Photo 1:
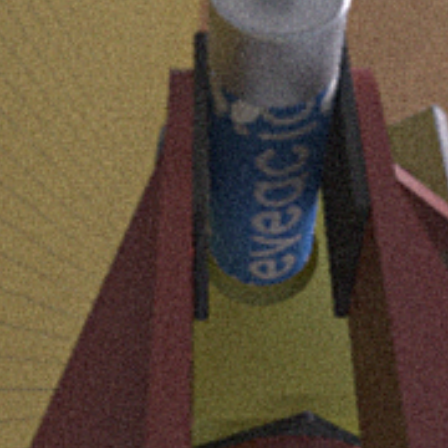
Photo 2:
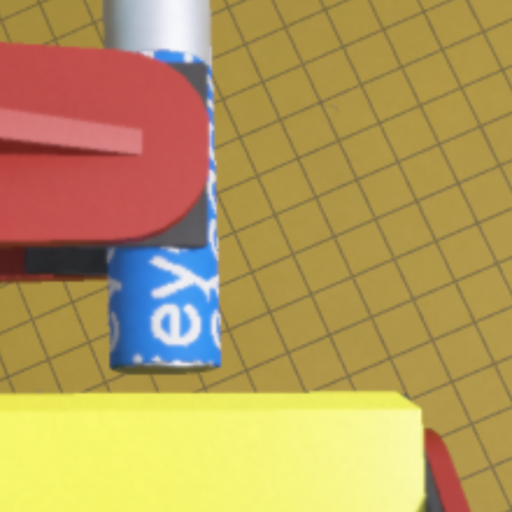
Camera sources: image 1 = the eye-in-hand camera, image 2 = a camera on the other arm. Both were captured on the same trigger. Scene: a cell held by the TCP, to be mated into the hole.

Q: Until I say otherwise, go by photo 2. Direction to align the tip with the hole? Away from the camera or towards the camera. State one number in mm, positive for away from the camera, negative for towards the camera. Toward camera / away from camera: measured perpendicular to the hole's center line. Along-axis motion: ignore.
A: 0.0
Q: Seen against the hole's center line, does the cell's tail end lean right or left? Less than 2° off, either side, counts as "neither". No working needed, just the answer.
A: neither
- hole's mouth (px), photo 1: (258, 249)
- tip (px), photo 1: (259, 238)
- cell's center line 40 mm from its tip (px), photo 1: (273, 50)
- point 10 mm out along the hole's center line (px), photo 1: (261, 210)
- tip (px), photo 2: (165, 369)
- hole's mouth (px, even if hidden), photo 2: (171, 401)
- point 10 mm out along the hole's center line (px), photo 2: (170, 324)
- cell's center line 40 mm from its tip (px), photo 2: (157, 69)
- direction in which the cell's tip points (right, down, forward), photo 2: [0.02, 1.00, -0.09]
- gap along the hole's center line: 4.1 mm
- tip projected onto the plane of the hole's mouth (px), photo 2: (165, 401)
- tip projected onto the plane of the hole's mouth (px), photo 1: (258, 253)
